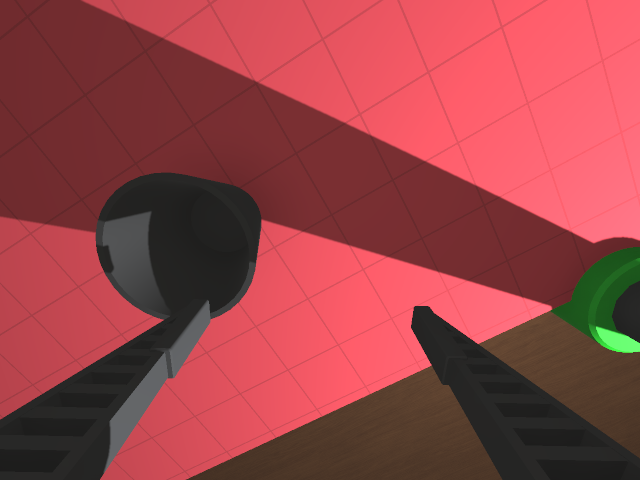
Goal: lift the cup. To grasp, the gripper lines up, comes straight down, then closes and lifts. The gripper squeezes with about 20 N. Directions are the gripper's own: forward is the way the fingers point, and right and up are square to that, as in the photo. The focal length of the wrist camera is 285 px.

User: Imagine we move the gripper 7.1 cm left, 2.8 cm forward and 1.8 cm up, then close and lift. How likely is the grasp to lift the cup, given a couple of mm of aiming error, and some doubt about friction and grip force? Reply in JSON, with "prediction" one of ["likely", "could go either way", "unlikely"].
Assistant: {"prediction": "likely"}

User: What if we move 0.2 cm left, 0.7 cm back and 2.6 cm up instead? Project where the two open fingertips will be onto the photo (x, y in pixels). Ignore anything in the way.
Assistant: (195, 262) and (421, 270)

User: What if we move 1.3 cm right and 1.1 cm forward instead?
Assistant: (243, 300) and (429, 305)

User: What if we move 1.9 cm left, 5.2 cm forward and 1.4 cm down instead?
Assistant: (210, 287) and (355, 292)

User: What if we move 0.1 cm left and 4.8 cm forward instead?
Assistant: (236, 271) and (386, 275)

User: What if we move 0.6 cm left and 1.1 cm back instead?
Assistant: (188, 323) and (406, 329)

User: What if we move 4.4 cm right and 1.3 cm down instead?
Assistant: (305, 337) and (499, 342)

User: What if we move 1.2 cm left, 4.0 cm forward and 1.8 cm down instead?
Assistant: (216, 302) and (368, 306)

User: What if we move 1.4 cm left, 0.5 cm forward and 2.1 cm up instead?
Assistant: (180, 264) and (384, 271)
